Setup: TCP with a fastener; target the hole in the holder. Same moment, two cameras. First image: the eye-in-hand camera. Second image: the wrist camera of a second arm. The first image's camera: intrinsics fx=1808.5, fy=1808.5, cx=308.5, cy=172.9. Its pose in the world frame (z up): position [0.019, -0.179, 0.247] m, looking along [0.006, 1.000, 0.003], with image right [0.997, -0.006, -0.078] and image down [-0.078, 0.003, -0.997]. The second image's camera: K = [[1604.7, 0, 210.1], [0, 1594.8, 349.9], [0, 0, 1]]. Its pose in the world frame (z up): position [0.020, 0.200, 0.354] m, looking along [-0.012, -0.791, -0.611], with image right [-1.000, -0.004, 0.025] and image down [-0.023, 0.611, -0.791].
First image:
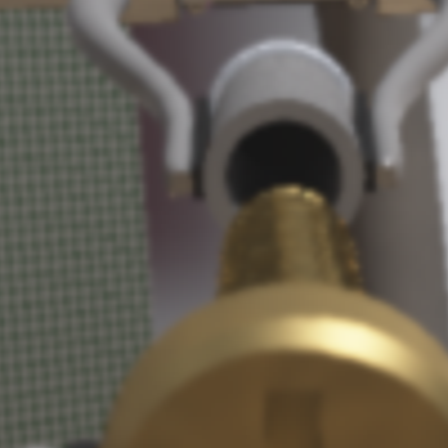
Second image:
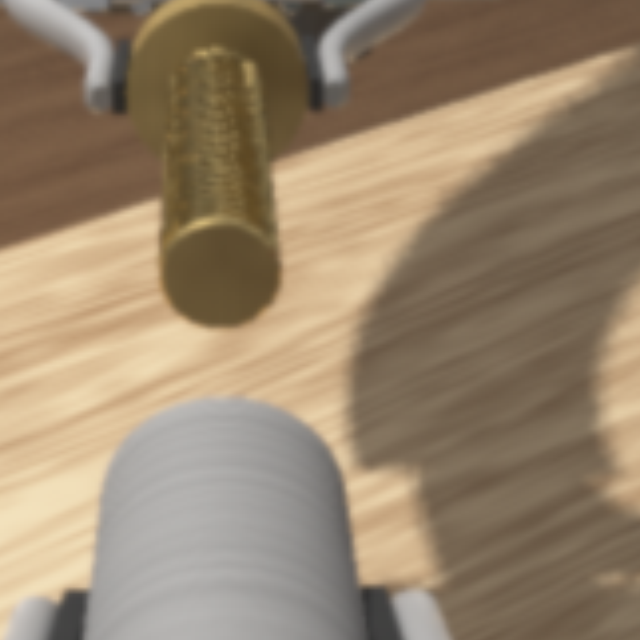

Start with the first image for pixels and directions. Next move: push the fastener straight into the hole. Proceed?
No. Move the fastener 0.001 m toward the bottom of the picture. Then slide it straight in.
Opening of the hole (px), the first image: (283, 178)
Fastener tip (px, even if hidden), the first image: (286, 252)
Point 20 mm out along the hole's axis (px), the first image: (284, 205)
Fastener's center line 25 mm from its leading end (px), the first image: (288, 306)
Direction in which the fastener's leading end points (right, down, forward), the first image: [-0.02, -0.19, 0.98]
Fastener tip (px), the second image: (220, 276)
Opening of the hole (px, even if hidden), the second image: (223, 504)
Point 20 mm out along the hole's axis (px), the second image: (222, 404)
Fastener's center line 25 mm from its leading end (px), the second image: (218, 203)
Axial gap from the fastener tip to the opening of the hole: 0.052 m
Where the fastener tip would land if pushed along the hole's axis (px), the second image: (223, 495)
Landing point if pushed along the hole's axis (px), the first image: (283, 171)
